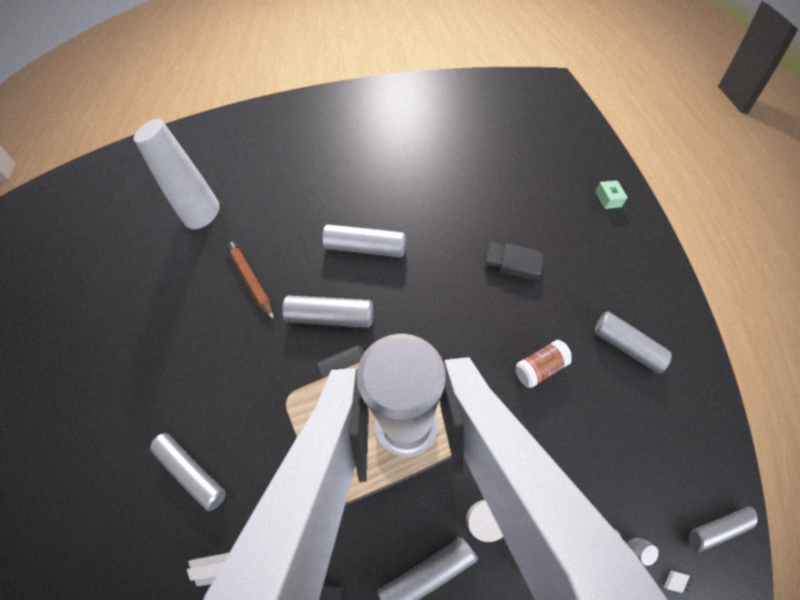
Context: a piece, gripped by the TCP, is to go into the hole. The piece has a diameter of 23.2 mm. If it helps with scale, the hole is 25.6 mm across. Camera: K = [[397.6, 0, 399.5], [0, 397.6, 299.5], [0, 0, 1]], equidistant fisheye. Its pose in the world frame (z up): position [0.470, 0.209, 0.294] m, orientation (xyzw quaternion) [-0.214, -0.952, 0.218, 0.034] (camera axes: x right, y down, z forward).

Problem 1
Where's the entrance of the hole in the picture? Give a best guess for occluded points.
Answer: (406, 425)
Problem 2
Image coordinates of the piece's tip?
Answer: (406, 417)
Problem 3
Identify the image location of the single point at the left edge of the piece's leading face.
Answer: (384, 417)
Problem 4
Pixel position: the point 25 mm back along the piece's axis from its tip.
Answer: (404, 407)
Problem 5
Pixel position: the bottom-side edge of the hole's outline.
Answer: (406, 449)
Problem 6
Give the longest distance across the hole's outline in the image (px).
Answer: 50
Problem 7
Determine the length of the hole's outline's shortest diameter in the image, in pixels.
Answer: 48
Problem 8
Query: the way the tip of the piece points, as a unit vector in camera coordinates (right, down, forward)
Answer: [0.03, 0.43, 0.90]
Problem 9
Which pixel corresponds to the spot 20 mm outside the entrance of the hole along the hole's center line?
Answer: (405, 419)
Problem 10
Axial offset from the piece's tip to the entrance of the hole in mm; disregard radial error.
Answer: Unclear when looking along the axis: roughly 13 to 35 mm. A side view would help.
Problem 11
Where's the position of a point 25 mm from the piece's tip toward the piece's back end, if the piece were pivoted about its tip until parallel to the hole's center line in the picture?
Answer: (405, 407)
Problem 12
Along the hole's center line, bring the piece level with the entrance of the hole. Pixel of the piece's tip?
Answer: (406, 426)
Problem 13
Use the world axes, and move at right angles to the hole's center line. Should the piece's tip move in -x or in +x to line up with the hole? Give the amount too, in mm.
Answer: 0.0 mm
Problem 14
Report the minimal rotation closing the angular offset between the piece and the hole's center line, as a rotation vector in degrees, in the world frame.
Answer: [0, 0, 0]
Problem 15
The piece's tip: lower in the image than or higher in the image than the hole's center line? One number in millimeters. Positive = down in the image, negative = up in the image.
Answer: 0.5
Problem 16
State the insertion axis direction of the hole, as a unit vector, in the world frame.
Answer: [0.00, 0.00, -1.00]
